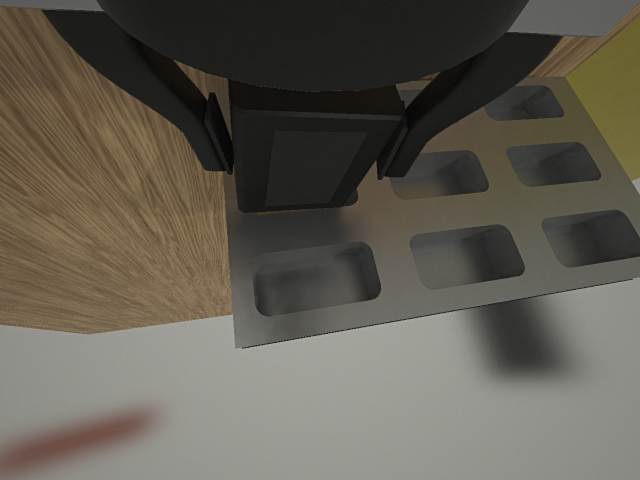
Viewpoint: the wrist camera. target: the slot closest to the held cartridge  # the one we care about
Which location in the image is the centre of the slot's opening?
[301, 185]

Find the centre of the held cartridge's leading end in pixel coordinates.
[291, 189]

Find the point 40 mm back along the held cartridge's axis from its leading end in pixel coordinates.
[314, 108]

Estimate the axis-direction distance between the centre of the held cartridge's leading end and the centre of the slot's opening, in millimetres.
6 mm

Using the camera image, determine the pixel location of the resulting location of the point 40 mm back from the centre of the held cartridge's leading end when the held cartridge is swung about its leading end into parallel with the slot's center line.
[297, 108]

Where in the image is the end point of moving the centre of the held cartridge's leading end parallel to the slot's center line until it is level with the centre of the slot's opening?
[291, 197]

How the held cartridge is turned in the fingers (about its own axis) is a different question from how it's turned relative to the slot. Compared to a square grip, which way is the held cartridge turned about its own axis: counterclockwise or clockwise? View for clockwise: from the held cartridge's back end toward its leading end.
Counterclockwise

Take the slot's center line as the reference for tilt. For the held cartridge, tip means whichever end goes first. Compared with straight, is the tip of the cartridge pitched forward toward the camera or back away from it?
The tip is pitched forward toward the camera.

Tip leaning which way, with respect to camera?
Toward the camera.

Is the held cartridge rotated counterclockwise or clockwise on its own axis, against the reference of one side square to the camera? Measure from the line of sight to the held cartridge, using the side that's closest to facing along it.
Counterclockwise

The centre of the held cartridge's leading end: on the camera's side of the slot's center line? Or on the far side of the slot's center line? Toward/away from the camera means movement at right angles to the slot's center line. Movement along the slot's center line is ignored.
Camera's side

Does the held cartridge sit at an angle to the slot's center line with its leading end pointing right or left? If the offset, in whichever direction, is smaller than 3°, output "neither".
Left

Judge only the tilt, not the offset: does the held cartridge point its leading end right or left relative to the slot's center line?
Left

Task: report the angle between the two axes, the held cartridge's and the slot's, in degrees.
7°
